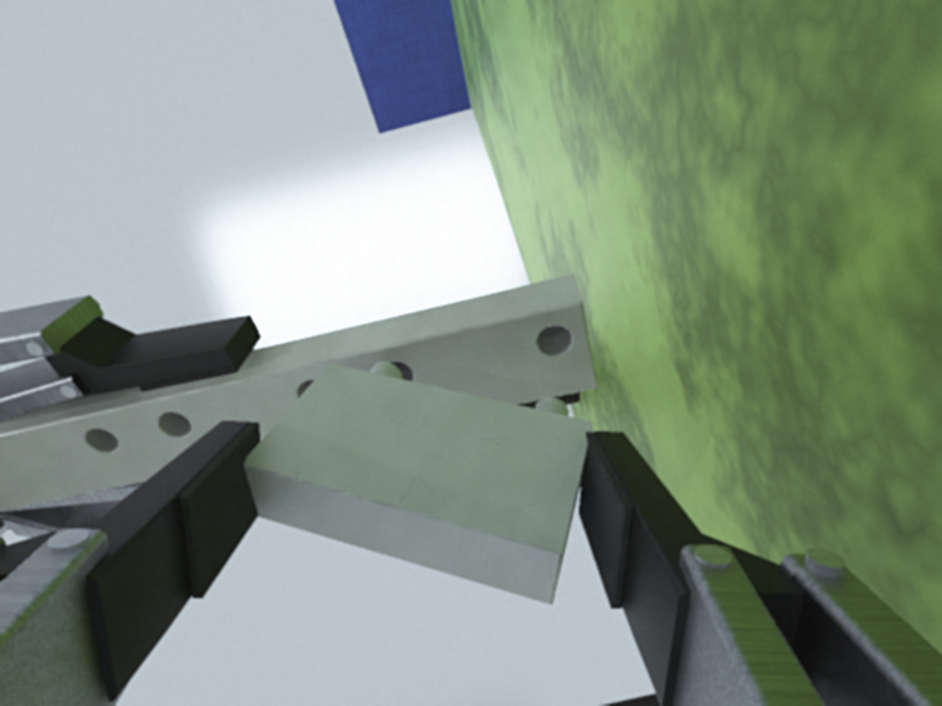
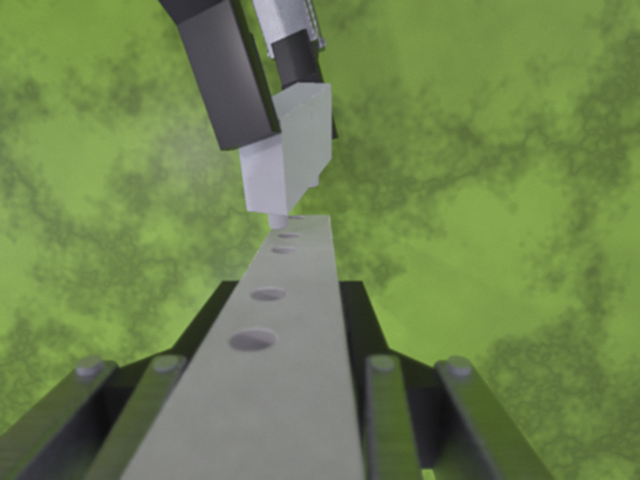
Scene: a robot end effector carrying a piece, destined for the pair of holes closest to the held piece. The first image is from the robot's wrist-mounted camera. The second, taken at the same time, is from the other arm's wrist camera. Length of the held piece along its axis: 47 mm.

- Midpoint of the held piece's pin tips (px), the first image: [467, 390]
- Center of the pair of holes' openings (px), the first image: [474, 359]
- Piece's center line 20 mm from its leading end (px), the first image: [440, 441]
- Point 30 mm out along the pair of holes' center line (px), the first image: [473, 429]
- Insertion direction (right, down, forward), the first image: [0.01, -0.55, 0.84]
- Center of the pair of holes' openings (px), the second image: [292, 225]
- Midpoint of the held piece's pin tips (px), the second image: [296, 203]
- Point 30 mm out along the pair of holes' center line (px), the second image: [291, 161]
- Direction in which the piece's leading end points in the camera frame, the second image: [0.02, 0.84, 0.54]
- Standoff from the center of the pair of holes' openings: 11.1 mm
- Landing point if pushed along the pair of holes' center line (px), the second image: [296, 226]
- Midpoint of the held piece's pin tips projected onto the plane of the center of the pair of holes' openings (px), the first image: [468, 366]

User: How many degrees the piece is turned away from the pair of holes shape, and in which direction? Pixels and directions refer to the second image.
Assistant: 17° clockwise

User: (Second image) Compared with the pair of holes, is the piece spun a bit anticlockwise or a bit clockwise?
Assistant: clockwise

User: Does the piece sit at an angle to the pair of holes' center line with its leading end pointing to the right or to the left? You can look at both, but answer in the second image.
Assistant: Right

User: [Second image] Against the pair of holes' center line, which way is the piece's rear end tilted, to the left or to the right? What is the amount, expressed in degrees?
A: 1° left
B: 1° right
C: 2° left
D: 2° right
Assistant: C

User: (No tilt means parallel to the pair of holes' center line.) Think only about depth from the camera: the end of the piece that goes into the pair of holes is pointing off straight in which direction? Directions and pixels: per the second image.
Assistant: Away from the camera

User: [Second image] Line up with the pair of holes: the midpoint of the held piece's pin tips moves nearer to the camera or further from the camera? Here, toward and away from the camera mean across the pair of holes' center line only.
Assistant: Further

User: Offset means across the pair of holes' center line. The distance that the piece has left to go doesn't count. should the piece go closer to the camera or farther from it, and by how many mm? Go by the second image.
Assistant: farther from the camera, 2.3 mm
